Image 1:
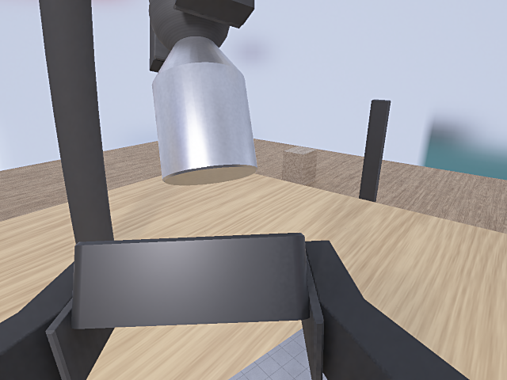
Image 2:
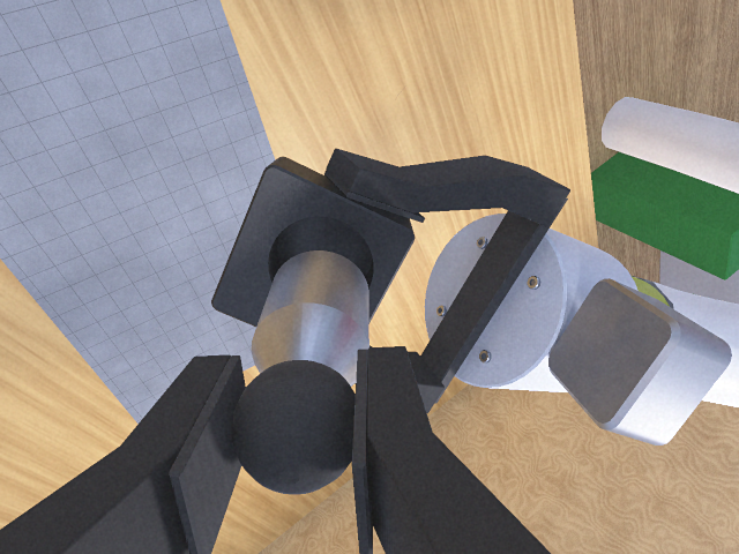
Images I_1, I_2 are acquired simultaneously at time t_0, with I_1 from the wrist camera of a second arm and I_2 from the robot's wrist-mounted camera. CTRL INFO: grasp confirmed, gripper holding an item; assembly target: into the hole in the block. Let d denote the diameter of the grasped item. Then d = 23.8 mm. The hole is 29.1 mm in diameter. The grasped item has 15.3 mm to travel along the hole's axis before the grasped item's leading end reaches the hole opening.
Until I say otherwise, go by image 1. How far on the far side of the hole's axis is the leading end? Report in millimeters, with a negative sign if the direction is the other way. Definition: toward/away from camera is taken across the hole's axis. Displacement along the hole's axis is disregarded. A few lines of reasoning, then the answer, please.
Image 1: leading end at (211, 177), hole at (214, 238)
Image 2: leading end at (320, 293), hole at (321, 267)
Let g be the gap along the axis, d the offset away from image 1's camera, and s the offset to the right in image 1
s ≈ -0.6 mm
In image 1 it looks 15.3 mm out along the axis: 1.0 g - 0.02 d = 15.3
In image 2 it looks 1.6 mm across the axis (right is positive): -1.0 d + 0.02 s = 1.6
Solving: g = 15.3 mm, d = -1.6 mm
Answer: -1.6
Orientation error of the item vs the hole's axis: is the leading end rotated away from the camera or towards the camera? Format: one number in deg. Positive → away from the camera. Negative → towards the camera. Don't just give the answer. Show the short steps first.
Leading end at (211, 177)
30 mm back along its center line: (197, 65)
If it were straight, that would be at (208, 67)
The difference has a component of 2.3 px towards the camera
At about 2.0 px/mm, that's 2.3 / 2.0 = 1.2 mm
Its rear end leans asin(1.2 / 30) = 2° that way, so its leading end points away from the camera
Answer: 2
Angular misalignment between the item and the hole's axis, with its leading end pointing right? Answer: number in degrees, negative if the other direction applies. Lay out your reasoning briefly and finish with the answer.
Leading end at (211, 177)
30 mm back along its center line: (197, 65)
If it were straight, that would be at (208, 67)
The difference has a component of 11.8 px left
At about 3.83 px/mm, that's 11.8 / 3.83 = 3.1 mm
Its rear end leans asin(3.1 / 30) = 6° that way, so its leading end points right
Answer: 6
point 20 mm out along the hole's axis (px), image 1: (213, 160)
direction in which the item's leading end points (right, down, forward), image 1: [0.14, 0.98, -0.11]
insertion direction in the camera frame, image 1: [0.04, 0.99, -0.16]
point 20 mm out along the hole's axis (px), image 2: (313, 297)
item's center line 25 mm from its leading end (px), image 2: (310, 355)
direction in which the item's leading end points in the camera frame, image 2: [-0.01, -0.47, 0.88]
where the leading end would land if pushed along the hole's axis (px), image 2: (326, 271)
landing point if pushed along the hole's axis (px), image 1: (212, 238)
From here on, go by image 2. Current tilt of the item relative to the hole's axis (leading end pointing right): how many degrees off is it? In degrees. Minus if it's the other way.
-2
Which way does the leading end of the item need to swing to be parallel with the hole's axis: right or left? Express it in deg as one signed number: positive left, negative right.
-2
